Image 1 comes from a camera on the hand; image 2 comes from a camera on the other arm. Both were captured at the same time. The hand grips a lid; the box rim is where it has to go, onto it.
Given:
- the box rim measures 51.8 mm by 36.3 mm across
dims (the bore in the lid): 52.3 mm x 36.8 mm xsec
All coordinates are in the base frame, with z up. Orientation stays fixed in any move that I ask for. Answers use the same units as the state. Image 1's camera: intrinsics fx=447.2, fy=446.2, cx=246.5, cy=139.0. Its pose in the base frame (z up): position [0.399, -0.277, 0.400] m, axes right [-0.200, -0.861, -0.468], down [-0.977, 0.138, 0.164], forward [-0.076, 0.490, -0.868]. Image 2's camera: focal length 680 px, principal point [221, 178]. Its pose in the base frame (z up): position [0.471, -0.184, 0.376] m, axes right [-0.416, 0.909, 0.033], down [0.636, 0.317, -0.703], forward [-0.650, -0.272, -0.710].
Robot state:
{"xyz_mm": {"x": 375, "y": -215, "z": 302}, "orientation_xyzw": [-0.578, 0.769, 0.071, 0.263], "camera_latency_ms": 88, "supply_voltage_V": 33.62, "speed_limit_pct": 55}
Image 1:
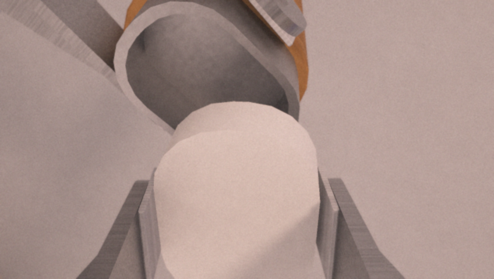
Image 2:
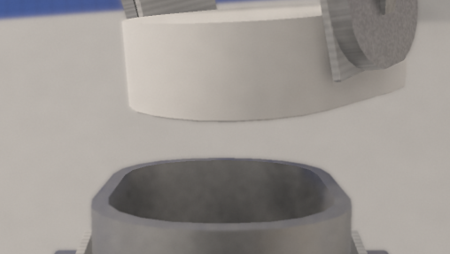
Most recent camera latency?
88 ms

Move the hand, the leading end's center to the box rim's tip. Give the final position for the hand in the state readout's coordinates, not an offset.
{"x": 403, "y": -213, "z": 304}
